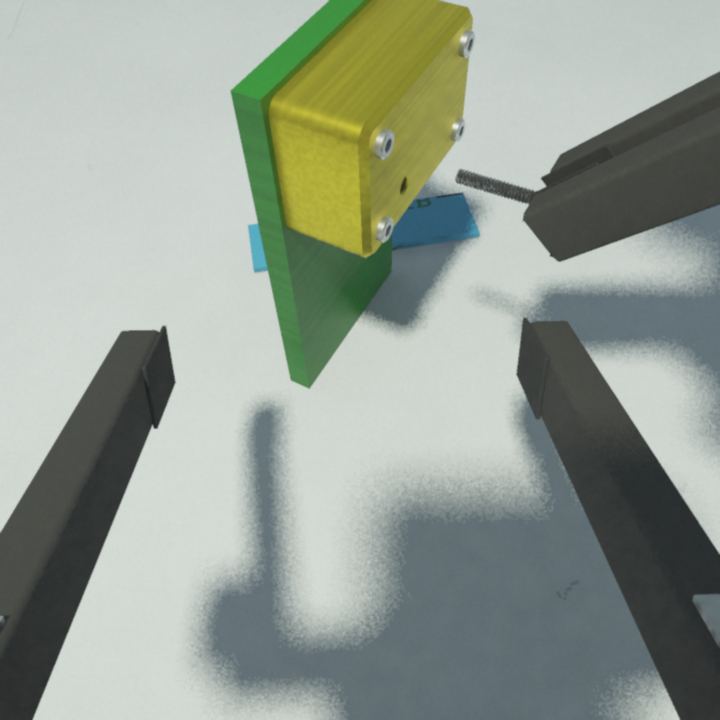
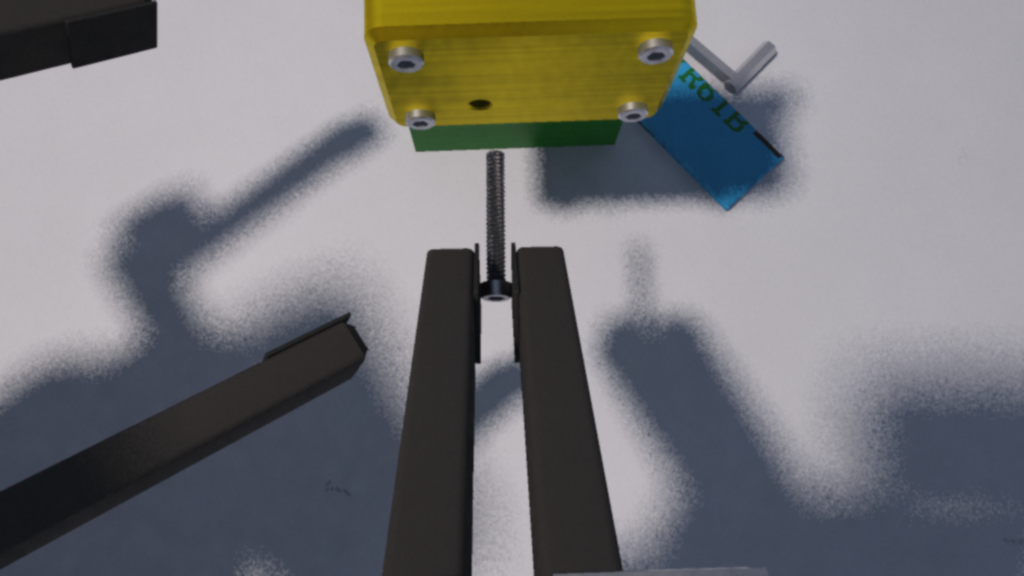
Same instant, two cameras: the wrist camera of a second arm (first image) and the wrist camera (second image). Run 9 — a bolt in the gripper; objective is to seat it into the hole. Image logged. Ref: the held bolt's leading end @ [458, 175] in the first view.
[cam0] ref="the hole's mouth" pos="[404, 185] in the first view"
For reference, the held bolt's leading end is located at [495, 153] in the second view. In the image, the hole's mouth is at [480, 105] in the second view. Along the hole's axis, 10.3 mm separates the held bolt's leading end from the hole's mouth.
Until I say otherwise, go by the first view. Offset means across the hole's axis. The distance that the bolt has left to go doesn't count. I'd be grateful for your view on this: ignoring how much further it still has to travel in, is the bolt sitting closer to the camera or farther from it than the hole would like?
closer

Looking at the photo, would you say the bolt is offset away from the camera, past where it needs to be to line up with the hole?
No

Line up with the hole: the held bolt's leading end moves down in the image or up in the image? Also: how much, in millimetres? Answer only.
4.9 mm down

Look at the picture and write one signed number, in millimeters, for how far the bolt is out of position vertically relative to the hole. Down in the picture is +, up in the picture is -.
-4.9 mm

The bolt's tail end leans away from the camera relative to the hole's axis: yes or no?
No

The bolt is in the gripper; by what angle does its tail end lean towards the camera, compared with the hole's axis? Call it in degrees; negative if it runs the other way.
3.4

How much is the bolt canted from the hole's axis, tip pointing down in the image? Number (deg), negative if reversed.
1.0

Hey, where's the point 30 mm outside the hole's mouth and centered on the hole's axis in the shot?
[548, 233]

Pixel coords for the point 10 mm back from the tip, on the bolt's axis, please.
[507, 190]

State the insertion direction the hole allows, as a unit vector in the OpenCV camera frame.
[-0.88, -0.38, 0.30]

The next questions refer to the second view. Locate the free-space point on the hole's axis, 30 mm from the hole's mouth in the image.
[486, 286]

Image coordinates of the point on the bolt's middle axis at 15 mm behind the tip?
[495, 246]

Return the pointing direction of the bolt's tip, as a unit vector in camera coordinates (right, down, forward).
[-0.01, -0.96, 0.27]

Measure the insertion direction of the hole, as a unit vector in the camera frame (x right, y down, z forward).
[-0.04, -0.98, 0.21]

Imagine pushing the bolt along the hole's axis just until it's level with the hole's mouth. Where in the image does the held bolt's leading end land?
[492, 91]

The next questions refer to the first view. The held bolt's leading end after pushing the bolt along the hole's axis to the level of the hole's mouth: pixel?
[409, 160]

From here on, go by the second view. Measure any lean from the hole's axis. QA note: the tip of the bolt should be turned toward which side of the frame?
Left

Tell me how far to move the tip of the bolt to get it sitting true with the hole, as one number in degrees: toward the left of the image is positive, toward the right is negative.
1.9°
